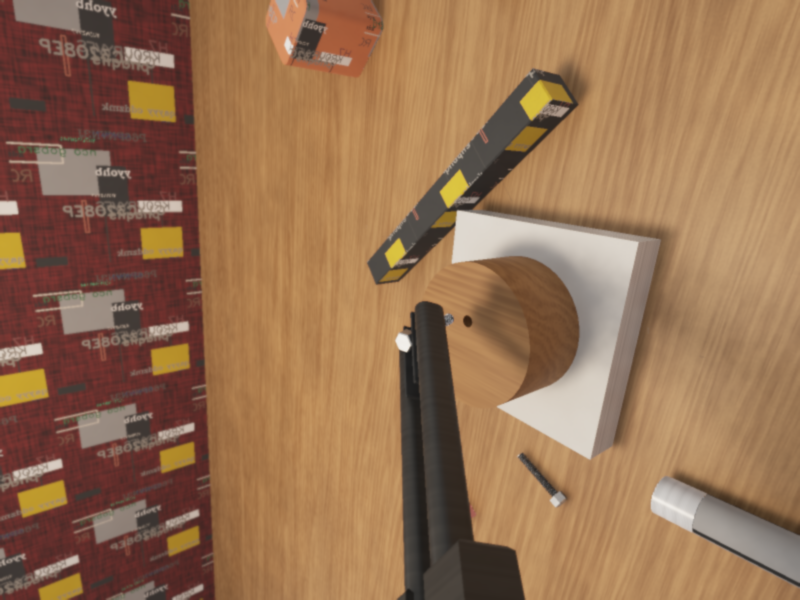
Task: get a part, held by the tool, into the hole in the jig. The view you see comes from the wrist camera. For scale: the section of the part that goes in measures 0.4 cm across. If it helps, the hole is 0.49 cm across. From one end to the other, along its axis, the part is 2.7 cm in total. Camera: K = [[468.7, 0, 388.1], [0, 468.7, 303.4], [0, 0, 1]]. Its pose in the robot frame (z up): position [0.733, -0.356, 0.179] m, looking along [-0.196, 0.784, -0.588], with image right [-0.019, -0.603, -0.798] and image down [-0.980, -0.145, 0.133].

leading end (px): (449, 318)
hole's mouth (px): (467, 321)
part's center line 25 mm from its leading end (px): (407, 340)
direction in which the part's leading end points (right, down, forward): [0.66, -0.27, 0.70]
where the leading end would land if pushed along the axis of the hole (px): (471, 313)
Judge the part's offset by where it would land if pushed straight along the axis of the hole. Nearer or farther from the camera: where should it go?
farther
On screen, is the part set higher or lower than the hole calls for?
higher
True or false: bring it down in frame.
True
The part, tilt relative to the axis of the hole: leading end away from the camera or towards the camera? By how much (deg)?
away, 8 degrees
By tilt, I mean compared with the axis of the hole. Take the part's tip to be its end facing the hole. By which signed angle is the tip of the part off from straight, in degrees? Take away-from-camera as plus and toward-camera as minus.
+8°
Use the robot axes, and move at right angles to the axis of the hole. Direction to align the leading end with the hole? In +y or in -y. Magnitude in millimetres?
+y, 1.9 mm
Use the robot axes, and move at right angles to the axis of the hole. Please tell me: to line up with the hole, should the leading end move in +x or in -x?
-x
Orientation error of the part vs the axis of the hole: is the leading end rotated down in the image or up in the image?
up
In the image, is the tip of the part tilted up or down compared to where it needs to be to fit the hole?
up
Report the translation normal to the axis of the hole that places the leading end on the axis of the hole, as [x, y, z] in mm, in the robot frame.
[-3.3, 1.9, 0.0]
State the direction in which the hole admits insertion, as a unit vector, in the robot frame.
[0.00, 0.00, -1.00]
